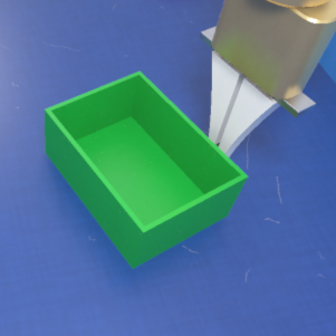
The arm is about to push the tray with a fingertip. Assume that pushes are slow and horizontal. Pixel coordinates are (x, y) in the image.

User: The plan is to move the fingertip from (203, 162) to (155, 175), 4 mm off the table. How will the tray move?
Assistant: It slides along with almost no turn.
